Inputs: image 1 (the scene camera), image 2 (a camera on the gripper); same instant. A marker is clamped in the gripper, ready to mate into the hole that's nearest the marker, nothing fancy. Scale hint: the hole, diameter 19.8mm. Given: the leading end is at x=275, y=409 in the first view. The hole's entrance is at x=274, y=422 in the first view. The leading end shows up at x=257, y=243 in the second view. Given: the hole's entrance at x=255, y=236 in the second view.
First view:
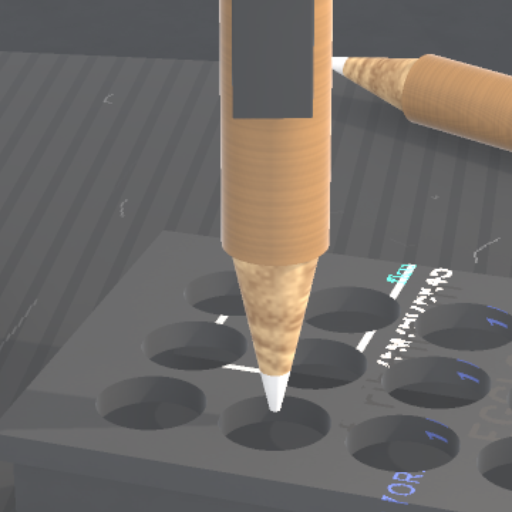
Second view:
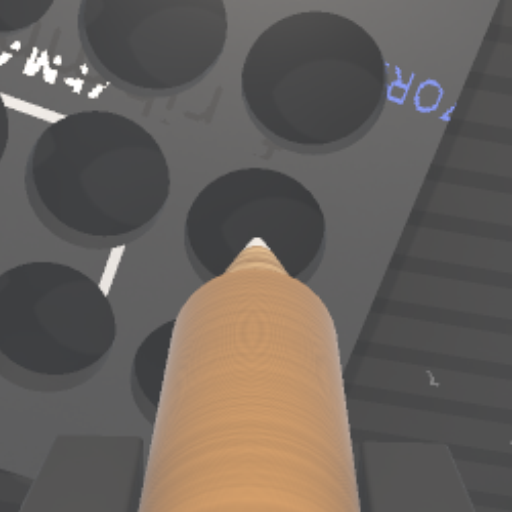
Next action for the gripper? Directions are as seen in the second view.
It's lined up and straight, so push it straight in.
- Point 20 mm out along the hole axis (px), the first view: x=275, y=320
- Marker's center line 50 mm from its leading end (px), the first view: x=275, y=142
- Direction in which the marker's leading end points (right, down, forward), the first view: [0.01, 0.87, 0.49]
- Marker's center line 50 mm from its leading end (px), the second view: x=252, y=432
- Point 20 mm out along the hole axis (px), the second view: x=253, y=293
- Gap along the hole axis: 2.8 mm
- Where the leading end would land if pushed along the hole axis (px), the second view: x=257, y=236
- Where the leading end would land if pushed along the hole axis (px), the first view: x=274, y=423
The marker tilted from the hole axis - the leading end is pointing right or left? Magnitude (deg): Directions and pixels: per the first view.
0°
